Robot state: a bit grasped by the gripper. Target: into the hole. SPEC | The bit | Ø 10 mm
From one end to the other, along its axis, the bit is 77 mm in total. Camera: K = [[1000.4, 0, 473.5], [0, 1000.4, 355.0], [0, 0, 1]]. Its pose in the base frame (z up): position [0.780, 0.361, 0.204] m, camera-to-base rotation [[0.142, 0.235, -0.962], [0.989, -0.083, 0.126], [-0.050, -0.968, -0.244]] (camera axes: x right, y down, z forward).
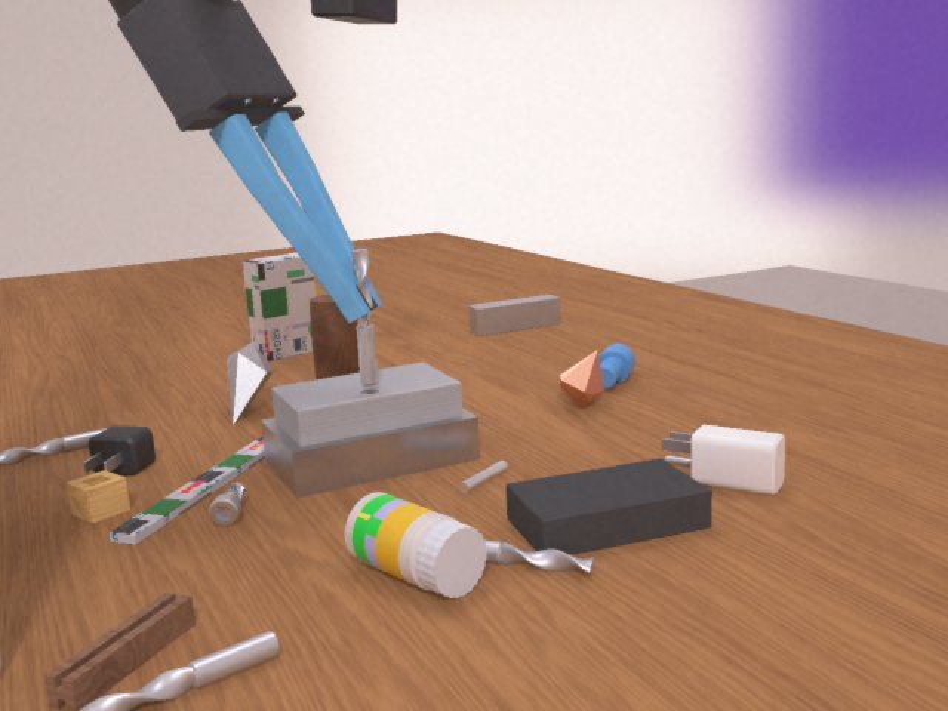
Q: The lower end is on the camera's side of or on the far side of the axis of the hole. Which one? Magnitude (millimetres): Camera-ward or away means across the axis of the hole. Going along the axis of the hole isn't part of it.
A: Can't tell exactly from this view: somewhere between 7 mm to the camera's side and 7 mm to the far side. I'd look again from closer, or from another side.
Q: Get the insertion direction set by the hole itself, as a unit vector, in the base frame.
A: [0.00, 0.00, -1.00]
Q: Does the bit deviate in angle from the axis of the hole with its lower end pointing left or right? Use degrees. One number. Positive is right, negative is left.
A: 0
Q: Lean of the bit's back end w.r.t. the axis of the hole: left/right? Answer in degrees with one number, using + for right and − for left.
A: 0
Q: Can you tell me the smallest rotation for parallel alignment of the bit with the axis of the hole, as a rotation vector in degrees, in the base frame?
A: [0, 0, 0]
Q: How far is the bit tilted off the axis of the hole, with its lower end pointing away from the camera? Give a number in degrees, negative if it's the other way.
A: 0
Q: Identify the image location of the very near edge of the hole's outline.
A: (370, 394)
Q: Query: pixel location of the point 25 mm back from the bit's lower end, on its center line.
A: (366, 341)
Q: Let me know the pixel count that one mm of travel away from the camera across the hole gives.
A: 0.5
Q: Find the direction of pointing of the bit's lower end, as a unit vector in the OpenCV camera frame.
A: [0.05, 0.97, 0.25]
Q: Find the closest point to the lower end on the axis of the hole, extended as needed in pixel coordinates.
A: (369, 383)
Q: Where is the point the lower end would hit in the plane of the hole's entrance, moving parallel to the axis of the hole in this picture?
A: (370, 391)
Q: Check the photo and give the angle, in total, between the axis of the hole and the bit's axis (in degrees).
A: 0
